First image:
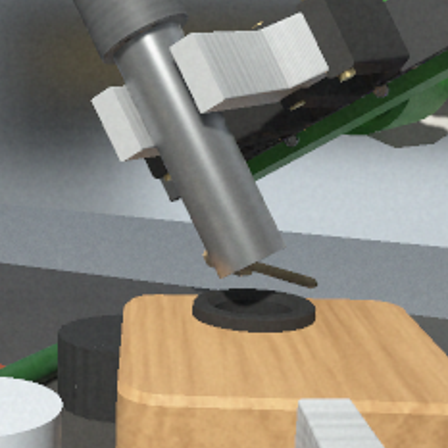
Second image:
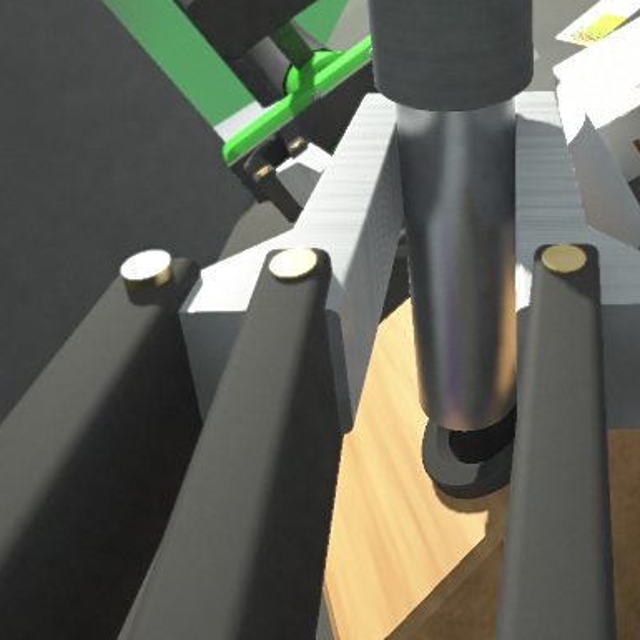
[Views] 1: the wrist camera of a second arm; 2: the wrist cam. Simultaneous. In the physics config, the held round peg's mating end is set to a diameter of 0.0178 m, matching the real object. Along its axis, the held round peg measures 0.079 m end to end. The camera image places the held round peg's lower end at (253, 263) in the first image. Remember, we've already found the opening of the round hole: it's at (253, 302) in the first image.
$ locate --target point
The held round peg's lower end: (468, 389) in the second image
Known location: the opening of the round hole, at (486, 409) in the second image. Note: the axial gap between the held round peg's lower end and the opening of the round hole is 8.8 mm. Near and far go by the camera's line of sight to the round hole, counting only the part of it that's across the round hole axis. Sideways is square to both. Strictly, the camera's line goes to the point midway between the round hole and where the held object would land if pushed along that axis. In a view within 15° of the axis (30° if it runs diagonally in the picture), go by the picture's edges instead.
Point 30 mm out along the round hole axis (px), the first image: (261, 177)
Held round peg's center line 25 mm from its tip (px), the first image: (208, 170)
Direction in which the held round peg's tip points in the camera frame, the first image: [0.43, 0.90, 0.00]
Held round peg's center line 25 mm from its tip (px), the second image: (463, 272)
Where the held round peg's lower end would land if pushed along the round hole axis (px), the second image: (495, 420)
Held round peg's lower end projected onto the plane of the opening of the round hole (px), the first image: (251, 298)
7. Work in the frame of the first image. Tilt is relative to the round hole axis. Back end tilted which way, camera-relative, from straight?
Away from the camera.
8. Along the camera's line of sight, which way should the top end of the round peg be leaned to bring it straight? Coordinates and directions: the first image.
Toward the camera
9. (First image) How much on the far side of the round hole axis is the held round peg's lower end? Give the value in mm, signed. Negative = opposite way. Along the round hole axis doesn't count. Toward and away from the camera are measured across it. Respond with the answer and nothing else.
+4.1
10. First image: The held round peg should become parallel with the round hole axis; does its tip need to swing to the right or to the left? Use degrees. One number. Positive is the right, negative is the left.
-29
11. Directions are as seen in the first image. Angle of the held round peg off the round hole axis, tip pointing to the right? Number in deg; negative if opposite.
+29
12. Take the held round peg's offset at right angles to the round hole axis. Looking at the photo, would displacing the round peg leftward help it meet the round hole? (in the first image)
No
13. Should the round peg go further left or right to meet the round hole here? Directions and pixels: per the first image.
right
